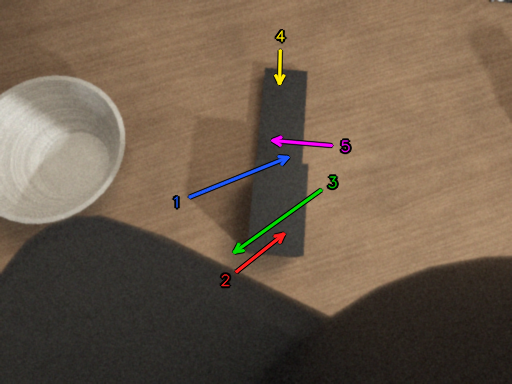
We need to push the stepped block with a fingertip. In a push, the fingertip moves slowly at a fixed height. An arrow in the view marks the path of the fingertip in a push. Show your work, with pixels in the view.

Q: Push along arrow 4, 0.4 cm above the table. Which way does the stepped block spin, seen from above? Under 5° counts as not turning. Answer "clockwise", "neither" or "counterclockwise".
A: Center of mass: (278, 186)
Path: (280, 50) to (279, 83)
The line of the push goes through the center of mass.
That leaves almost no lever to turn it.
Answer: neither
